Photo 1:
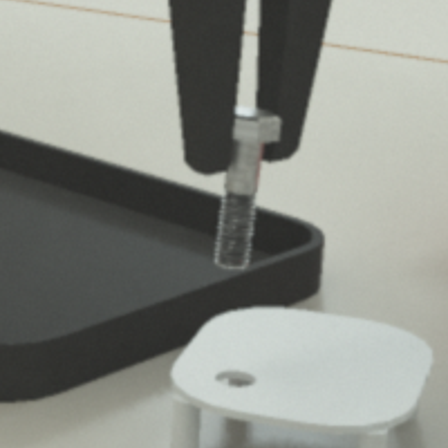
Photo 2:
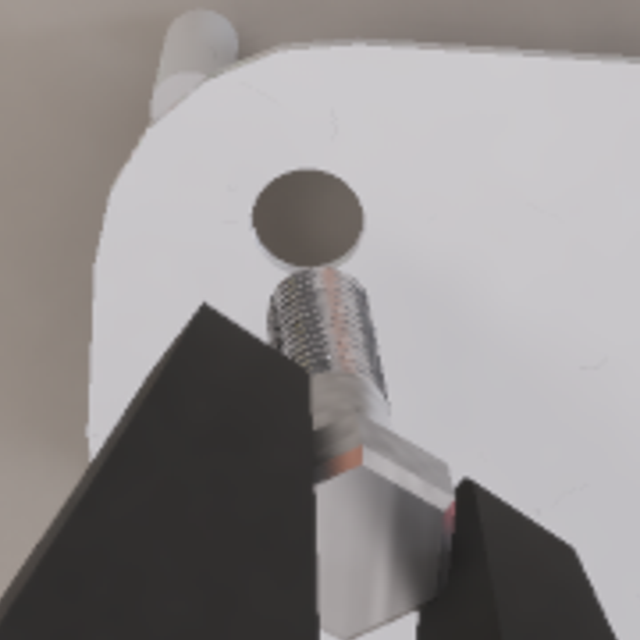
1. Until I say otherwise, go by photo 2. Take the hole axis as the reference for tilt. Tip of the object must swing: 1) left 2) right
2

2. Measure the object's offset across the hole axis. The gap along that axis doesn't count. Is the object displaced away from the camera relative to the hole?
No

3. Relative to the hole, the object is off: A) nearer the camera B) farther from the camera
A

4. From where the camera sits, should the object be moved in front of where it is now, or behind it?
behind

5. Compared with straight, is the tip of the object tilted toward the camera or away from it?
The tip is tilted 3° toward the camera.

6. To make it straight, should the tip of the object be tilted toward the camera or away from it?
The tip should be tilted 3° away from the camera.

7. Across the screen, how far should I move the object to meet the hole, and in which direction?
0.8 mm to the left

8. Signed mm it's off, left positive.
-0.8 mm

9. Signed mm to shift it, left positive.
0.8 mm
